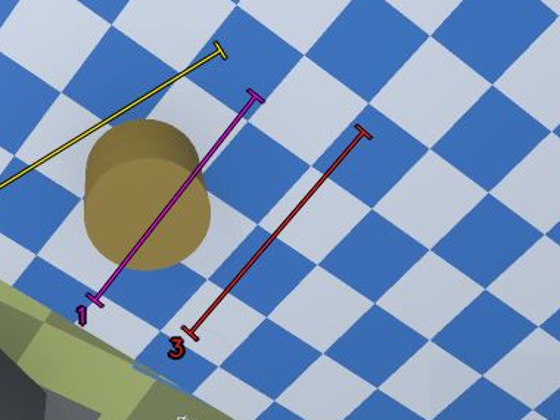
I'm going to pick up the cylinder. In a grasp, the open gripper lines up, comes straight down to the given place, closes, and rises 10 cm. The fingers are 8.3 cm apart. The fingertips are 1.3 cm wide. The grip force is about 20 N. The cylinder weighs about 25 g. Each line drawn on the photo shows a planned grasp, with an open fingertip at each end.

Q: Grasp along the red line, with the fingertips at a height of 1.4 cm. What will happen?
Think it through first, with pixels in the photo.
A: Open fingertips: [190, 333] and [363, 131]
Way in: clear.
Between the pads: nothing. They close 1.6 cm to the side of it.
Answer: The fingers miss it, and close on air.
